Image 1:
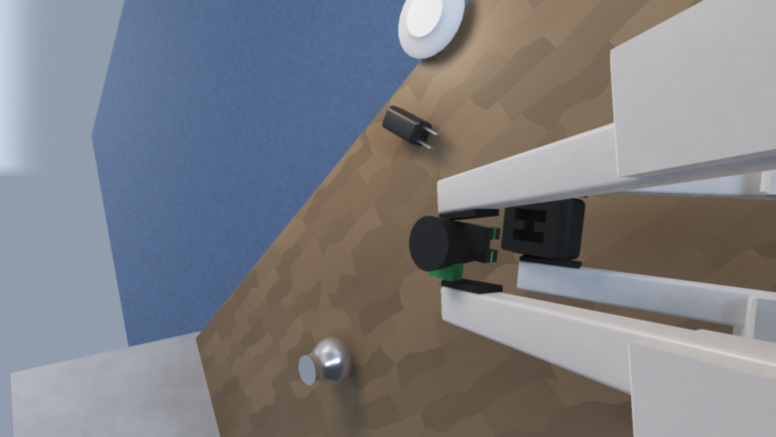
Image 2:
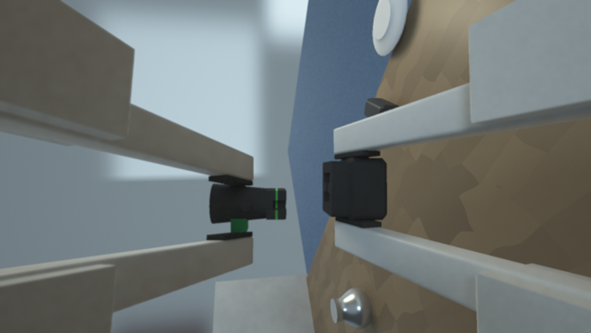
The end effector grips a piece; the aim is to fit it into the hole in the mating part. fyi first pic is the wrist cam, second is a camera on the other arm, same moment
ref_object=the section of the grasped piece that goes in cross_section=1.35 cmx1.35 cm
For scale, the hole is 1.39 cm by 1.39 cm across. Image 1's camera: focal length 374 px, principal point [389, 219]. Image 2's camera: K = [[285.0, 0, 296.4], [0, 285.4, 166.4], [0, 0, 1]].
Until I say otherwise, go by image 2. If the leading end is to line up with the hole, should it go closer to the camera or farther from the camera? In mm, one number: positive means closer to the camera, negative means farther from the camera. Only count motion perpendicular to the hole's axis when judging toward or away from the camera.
9.0

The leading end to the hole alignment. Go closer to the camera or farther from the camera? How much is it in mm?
9.0 mm closer
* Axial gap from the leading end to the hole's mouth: 18.5 mm
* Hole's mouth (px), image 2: [326, 187]
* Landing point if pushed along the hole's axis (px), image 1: [508, 241]
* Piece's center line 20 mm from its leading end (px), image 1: [454, 243]
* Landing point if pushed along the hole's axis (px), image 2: [323, 202]

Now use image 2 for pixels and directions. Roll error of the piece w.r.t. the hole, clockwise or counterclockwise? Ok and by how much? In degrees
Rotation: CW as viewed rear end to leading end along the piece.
1.2° clockwise

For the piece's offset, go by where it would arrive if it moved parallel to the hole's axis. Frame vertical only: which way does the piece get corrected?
Toward the top
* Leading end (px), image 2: [285, 203]
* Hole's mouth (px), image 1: [528, 225]
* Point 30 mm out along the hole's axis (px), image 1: [488, 224]

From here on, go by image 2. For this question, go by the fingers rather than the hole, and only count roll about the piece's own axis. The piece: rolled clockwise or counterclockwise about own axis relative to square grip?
Clockwise

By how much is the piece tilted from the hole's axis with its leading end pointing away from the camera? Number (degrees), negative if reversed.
0.0
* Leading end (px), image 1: [484, 242]
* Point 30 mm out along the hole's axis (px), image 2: [261, 187]
